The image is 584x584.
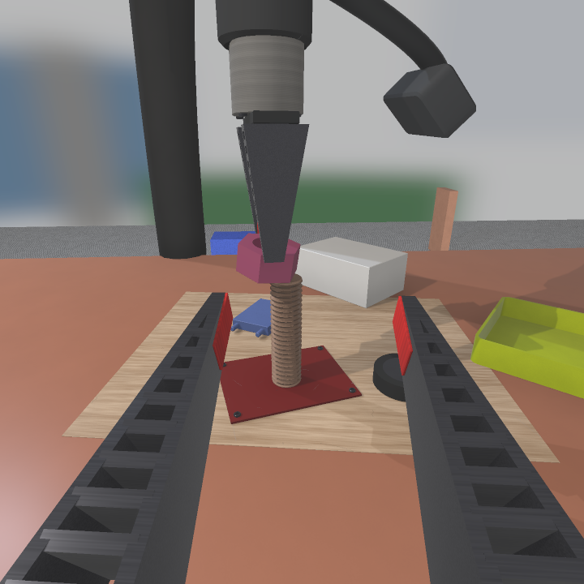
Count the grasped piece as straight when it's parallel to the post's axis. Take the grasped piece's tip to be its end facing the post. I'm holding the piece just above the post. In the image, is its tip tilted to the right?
No

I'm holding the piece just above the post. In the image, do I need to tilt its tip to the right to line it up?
Yes

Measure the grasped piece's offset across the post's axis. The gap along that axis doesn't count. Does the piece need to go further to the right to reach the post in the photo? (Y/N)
Y

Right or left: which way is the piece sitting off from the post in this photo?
left

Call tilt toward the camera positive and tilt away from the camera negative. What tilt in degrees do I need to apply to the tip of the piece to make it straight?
+6°
